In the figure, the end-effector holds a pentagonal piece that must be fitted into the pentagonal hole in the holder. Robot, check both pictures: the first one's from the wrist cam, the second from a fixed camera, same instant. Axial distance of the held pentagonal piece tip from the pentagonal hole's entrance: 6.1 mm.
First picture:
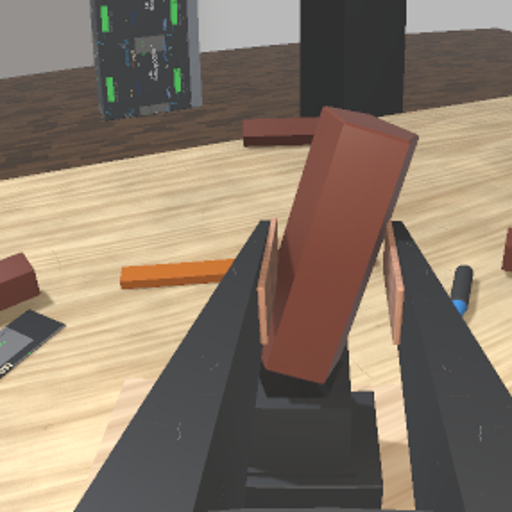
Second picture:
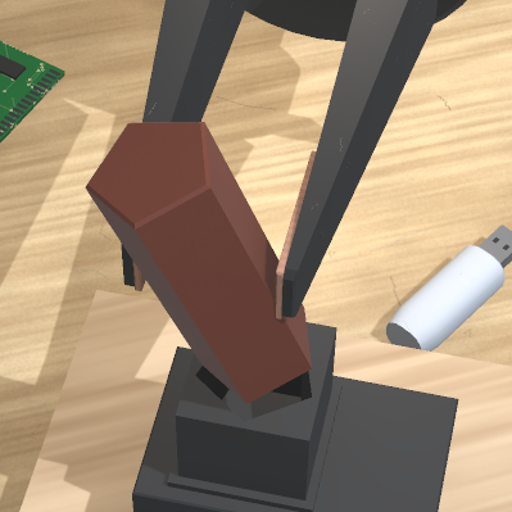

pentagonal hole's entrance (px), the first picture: [297, 371]
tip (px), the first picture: [295, 356]
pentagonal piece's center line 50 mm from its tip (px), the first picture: [352, 188]
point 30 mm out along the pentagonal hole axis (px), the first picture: [295, 282]
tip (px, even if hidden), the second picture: [261, 351]
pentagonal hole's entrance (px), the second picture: [257, 370]
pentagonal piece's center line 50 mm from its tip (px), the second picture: [182, 219]
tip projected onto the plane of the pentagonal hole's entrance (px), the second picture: [260, 367]
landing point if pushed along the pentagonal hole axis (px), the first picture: [296, 373]
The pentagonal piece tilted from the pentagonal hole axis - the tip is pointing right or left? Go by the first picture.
left
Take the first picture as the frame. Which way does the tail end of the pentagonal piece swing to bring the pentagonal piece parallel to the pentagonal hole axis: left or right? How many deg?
left, 17 degrees
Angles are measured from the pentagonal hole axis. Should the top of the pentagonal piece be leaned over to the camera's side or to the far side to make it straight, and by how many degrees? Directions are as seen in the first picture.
To the camera's side, 7 degrees.
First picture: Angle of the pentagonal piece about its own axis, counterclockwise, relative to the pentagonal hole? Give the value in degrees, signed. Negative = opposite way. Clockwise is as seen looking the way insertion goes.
-1
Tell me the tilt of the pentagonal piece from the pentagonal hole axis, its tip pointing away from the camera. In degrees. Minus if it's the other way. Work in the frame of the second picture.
4
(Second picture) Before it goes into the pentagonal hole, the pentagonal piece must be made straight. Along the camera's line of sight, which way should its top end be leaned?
Away from the camera
